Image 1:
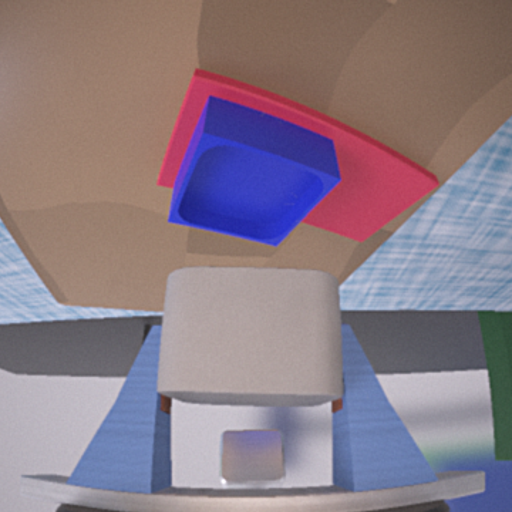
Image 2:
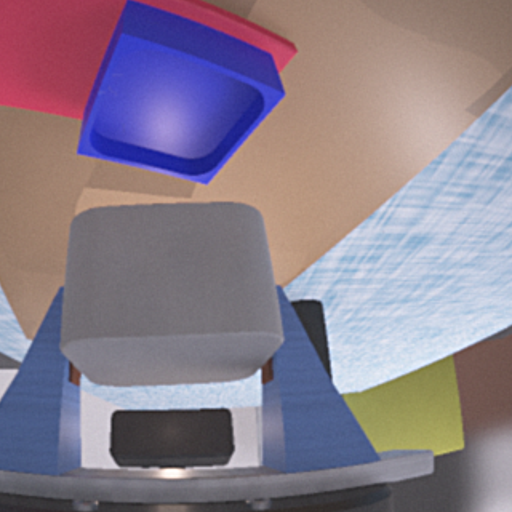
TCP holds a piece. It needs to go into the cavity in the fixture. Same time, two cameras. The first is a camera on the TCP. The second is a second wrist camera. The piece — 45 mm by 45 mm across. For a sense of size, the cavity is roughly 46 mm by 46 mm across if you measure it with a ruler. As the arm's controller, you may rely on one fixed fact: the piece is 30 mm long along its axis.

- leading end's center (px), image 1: (252, 300)
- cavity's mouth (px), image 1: (247, 199)
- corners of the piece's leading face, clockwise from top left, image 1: (160, 265), (345, 270), (314, 324), (191, 321)
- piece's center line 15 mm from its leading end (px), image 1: (251, 349)
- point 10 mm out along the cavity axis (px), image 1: (246, 220)
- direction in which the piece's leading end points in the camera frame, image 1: [0.02, -0.97, 0.25]
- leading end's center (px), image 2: (167, 254)
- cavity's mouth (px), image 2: (173, 121)
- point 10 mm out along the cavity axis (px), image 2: (174, 144)
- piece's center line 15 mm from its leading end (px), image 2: (169, 308)
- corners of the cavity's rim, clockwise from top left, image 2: (126, 41), (276, 96), (205, 180), (83, 151)
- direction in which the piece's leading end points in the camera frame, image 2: [-0.05, -0.92, 0.39]
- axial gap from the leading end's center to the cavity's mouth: 44 mm
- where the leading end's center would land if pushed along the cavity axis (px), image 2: (165, 134)
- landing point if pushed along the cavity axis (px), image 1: (253, 189)
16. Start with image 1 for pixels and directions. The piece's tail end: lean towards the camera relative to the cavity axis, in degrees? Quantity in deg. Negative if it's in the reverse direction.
-2.6
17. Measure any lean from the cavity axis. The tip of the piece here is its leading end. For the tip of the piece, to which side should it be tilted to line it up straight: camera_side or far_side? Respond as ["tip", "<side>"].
["tip", "far_side"]
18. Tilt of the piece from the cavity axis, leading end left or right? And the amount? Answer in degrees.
1.2 deg right
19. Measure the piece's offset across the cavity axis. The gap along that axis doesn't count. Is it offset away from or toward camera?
Toward
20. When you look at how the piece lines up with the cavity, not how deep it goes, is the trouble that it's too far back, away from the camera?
No
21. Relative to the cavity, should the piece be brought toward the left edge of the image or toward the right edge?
It should be brought toward the left edge.
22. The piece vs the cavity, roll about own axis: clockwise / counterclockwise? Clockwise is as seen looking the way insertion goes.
counterclockwise
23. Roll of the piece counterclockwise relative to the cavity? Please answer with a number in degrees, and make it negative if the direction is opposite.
23.4
